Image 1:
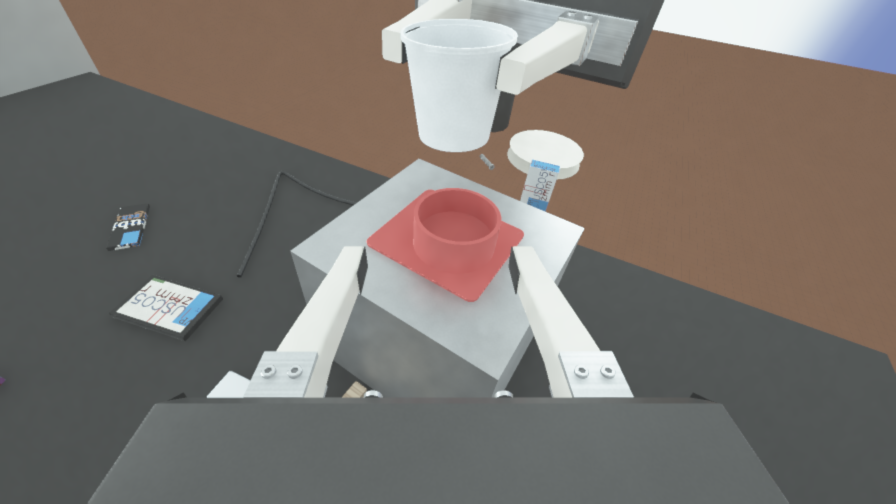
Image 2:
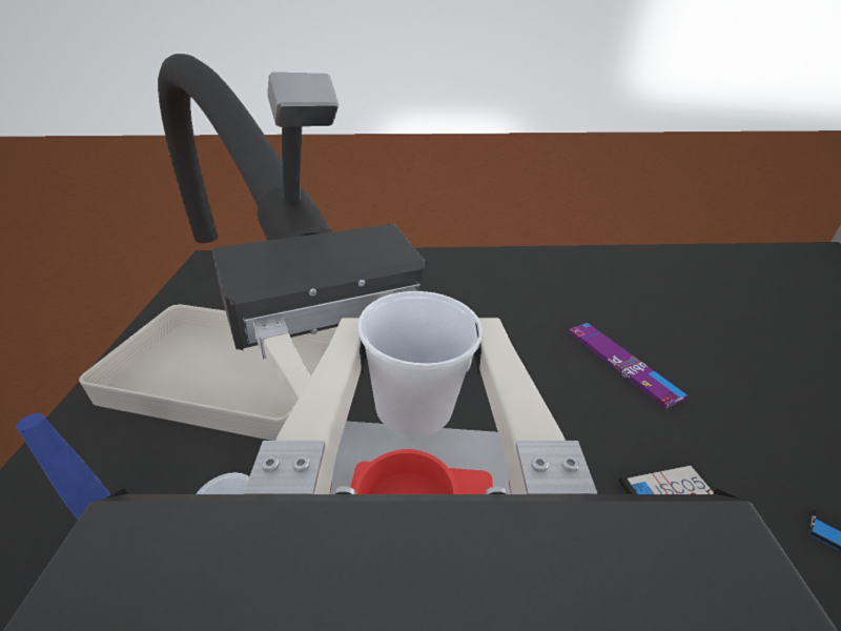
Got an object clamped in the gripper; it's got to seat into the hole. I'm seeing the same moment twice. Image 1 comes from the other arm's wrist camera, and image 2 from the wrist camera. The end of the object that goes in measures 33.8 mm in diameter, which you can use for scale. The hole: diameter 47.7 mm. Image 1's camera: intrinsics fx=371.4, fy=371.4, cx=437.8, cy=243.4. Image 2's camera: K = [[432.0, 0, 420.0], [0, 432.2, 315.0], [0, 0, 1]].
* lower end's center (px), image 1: x=454, y=134
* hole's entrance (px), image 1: x=457, y=213
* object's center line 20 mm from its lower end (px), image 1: x=455, y=93
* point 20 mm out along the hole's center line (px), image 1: x=461, y=186
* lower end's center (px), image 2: x=414, y=405
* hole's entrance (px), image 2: x=405, y=492
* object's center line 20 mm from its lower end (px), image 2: x=416, y=371
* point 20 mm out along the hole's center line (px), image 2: x=404, y=467
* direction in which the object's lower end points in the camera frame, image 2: [-0.06, 0.82, 0.57]
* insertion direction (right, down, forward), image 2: [0.00, 0.82, 0.57]
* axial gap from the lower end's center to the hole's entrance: 54 mm
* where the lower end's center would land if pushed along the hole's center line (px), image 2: x=415, y=479
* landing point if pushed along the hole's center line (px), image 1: x=445, y=218

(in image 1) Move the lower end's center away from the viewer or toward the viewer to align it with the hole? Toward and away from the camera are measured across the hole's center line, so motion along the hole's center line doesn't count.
away

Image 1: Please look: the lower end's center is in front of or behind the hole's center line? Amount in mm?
5 mm in front

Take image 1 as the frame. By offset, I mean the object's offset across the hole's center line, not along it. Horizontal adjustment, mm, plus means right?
7 mm

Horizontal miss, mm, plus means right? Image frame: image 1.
-7 mm

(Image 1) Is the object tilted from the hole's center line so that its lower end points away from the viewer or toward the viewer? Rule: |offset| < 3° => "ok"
ok

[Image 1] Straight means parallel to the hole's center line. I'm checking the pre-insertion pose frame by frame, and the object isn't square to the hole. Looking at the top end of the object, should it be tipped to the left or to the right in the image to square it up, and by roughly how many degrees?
To the right, about 3°
